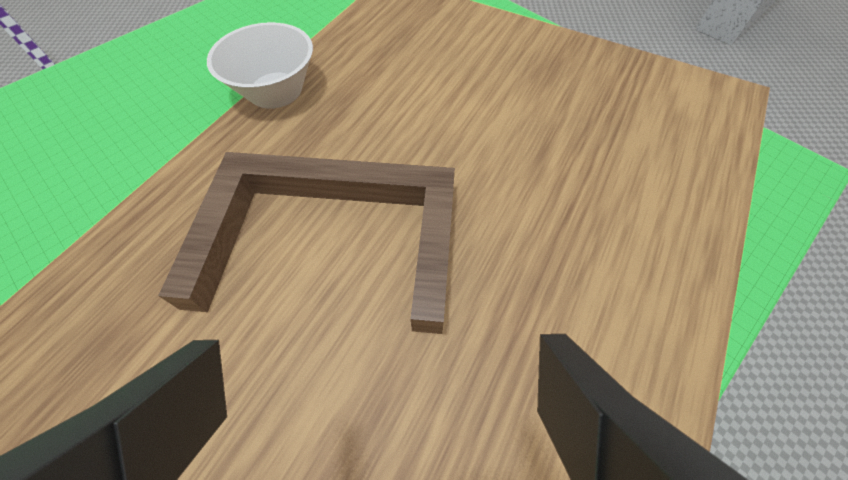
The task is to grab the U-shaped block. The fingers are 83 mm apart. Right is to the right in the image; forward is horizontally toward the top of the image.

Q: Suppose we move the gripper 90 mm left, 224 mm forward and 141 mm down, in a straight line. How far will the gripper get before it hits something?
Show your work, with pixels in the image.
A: Path of the gripper's tip: [381, 376] to [307, 141]
Height above the table: 131 mm to -10 mm
After 200 mm, a finger hits the U-shaped block at [377, 181].
Answer: About 200 mm

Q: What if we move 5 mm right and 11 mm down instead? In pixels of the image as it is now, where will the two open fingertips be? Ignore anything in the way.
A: [259, 386] and [547, 381]

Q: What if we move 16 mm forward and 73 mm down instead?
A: [306, 375] and [492, 372]
